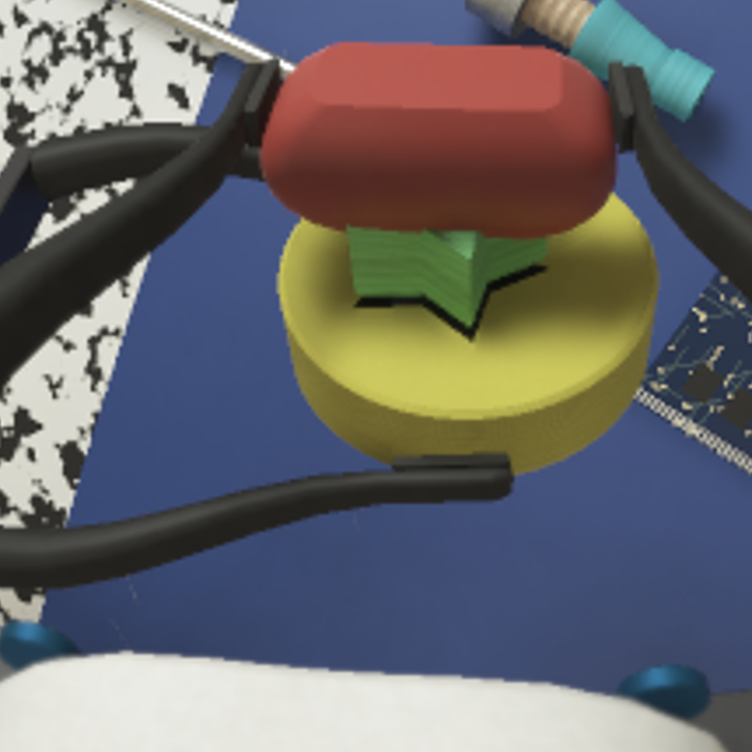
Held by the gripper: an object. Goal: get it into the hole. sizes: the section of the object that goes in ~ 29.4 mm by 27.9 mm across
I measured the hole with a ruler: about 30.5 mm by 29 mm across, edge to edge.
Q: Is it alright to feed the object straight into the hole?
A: Yes. It's lined up and straight, so slide it straight in.
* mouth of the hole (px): [445, 266]
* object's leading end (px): [445, 258]
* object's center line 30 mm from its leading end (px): [438, 103]
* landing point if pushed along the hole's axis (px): [445, 266]
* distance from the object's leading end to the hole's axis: 0.1 mm
